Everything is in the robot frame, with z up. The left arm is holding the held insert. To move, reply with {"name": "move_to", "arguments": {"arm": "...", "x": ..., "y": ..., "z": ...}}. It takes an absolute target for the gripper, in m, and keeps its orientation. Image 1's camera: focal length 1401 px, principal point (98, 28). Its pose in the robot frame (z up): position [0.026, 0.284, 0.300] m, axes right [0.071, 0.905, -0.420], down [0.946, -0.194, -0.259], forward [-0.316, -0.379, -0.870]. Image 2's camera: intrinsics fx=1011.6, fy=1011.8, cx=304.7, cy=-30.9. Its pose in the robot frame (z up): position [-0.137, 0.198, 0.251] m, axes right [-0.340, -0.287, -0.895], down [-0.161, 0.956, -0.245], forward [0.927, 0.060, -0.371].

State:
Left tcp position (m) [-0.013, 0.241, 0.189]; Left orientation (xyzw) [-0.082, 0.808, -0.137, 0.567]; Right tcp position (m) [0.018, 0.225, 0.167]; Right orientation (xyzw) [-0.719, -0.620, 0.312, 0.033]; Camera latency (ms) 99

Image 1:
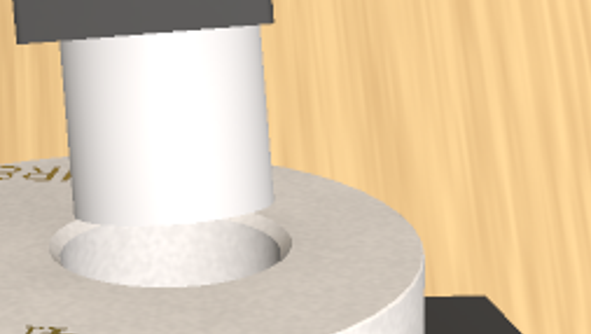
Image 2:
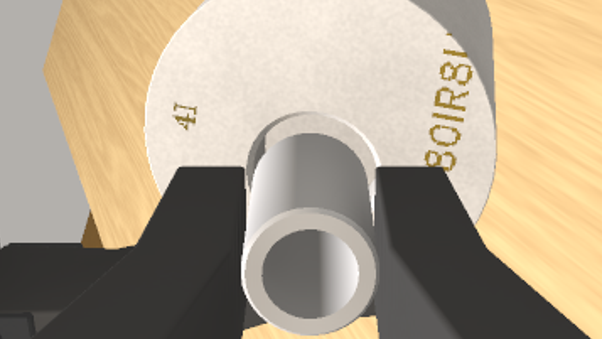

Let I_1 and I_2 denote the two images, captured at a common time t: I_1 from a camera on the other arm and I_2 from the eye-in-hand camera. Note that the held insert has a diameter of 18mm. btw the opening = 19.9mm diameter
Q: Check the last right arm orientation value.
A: [-0.719, -0.620, 0.312, 0.033]
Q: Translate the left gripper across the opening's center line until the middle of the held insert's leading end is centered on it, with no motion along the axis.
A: {"name": "move_to", "arguments": {"arm": "left", "x": -0.013, "y": 0.241, "z": 0.189}}
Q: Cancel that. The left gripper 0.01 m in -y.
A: {"name": "move_to", "arguments": {"arm": "left", "x": -0.013, "y": 0.231, "z": 0.189}}
